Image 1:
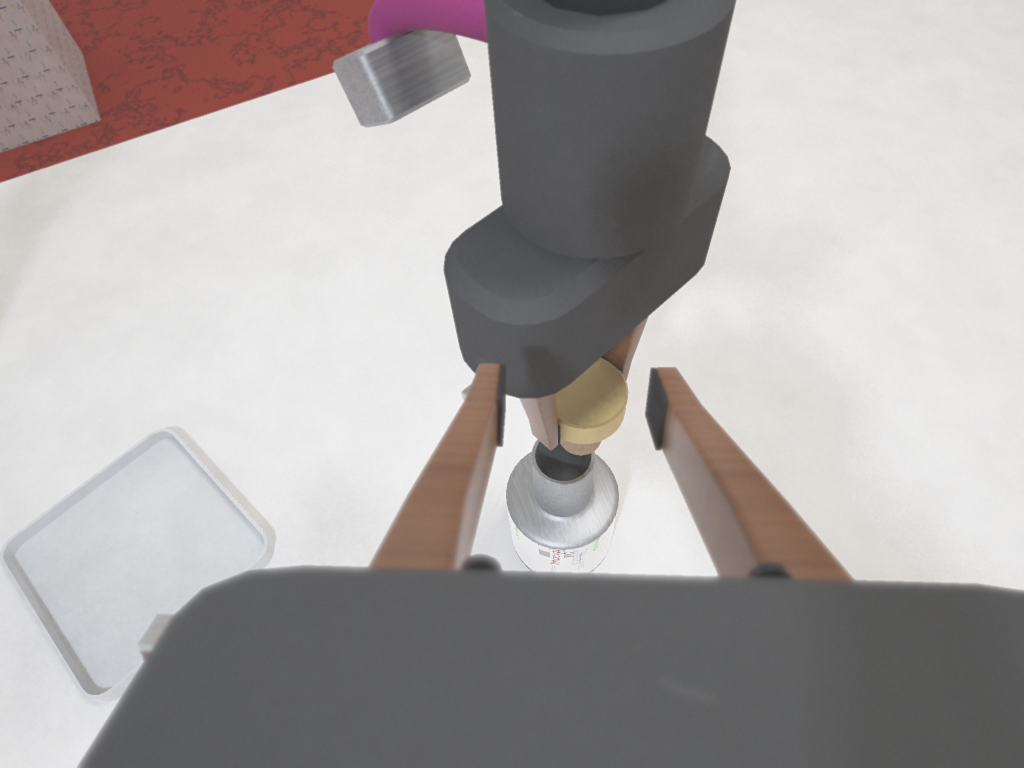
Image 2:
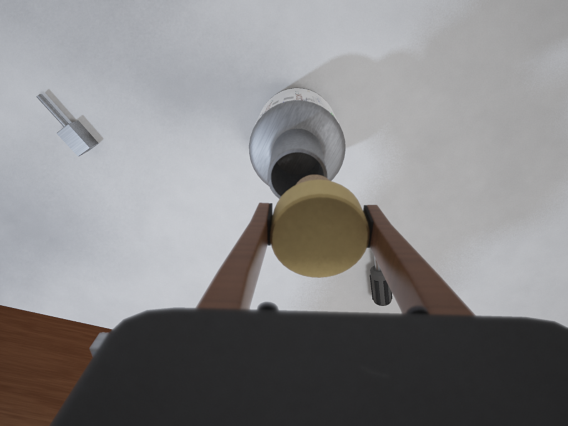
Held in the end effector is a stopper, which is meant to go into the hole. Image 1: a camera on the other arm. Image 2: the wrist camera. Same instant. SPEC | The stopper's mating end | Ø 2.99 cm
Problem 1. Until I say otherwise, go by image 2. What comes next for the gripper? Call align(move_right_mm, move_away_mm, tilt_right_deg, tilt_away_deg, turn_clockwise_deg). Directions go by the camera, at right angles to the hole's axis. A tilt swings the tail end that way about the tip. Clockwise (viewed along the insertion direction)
align(-8.7, -4.4, 0, 0, 0)
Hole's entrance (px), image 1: [563, 455]
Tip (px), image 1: [580, 436]
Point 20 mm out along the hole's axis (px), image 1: [563, 437]
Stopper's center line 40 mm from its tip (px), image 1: [583, 395]
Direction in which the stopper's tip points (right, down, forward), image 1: [0.06, 0.55, 0.83]
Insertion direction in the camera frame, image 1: [0.06, 0.55, 0.83]
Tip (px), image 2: [314, 194]
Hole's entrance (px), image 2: [297, 177]
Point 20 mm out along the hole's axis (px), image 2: [297, 192]
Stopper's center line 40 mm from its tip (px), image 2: [318, 232]
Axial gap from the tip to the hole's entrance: 14.5 mm
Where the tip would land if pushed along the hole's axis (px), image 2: [312, 183]
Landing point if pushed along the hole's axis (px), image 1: [579, 448]
